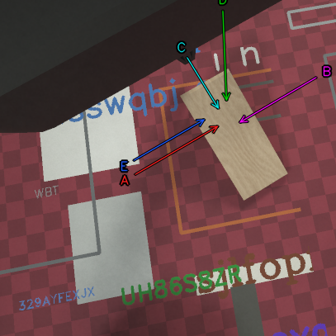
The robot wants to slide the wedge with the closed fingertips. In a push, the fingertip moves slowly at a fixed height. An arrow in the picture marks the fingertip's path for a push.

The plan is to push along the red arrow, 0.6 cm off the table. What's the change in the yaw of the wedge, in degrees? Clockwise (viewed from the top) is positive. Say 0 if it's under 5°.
10
